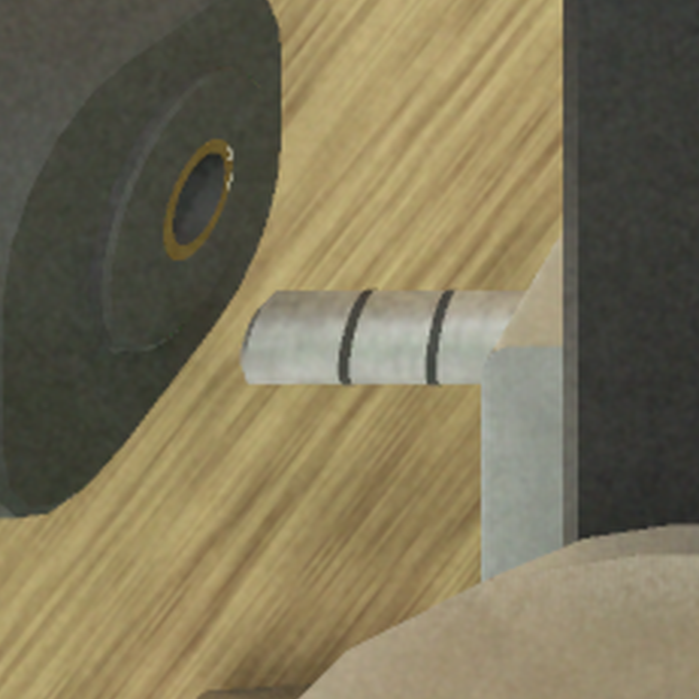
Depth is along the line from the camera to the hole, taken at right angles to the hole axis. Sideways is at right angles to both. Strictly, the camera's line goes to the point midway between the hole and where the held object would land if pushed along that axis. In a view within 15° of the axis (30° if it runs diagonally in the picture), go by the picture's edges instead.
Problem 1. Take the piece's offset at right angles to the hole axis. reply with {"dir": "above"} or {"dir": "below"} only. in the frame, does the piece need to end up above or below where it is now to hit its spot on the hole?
{"dir": "above"}
